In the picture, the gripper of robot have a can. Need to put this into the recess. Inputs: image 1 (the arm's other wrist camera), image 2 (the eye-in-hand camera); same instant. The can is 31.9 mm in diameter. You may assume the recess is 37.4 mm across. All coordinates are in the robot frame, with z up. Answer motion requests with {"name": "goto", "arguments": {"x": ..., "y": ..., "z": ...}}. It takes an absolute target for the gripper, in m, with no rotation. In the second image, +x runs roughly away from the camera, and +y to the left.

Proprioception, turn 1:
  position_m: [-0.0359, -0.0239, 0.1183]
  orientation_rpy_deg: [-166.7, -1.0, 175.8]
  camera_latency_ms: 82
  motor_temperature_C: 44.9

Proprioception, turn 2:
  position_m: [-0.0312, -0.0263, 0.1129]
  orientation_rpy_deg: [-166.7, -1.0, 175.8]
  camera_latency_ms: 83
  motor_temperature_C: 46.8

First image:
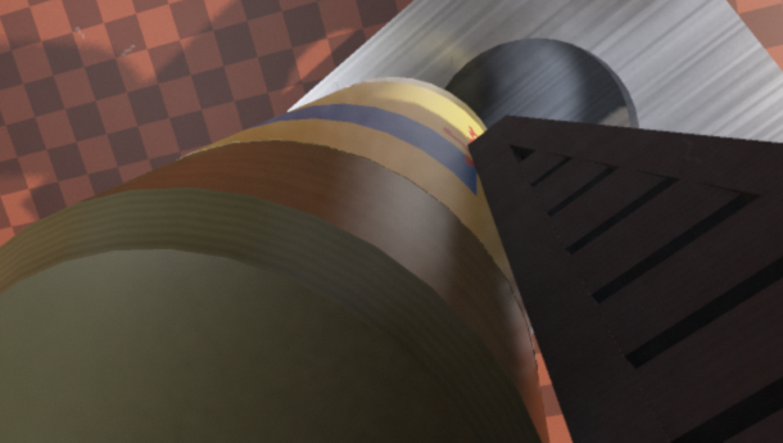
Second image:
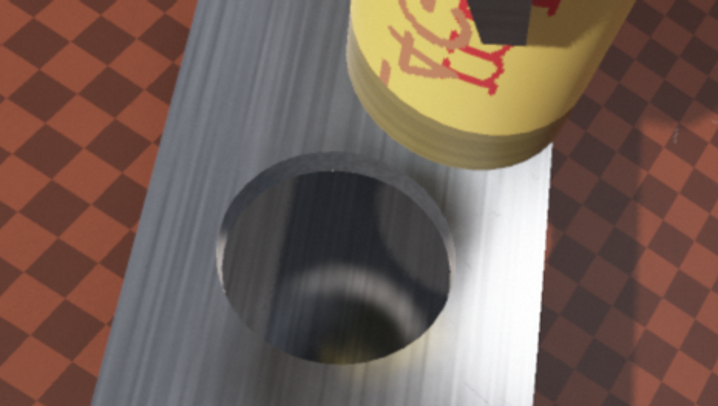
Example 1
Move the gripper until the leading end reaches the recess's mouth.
{"name": "goto", "arguments": {"x": -0.0487, "y": -0.0111, "z": 0.0887}}
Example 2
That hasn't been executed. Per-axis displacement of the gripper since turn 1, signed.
[0.0047, -0.0024, -0.0054]
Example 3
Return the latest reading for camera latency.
83 ms
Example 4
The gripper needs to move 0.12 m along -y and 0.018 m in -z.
{"name": "goto", "arguments": {"x": -0.0312, "y": -0.1463, "z": 0.0949}}
